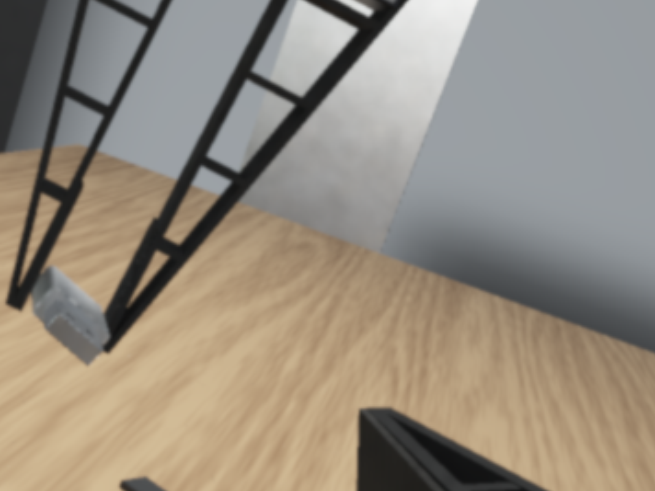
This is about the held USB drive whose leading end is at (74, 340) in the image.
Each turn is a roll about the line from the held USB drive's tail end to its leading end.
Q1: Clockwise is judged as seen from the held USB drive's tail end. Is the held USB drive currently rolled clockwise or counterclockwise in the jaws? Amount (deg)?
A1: counterclockwise, 16 degrees

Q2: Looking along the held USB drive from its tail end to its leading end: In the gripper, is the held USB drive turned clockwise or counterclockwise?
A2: counterclockwise

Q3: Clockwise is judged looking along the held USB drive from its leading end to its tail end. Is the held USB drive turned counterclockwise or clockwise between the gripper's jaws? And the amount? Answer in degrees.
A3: clockwise, 16 degrees

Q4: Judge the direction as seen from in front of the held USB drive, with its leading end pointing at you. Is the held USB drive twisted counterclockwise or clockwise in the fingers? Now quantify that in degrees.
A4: clockwise, 16 degrees
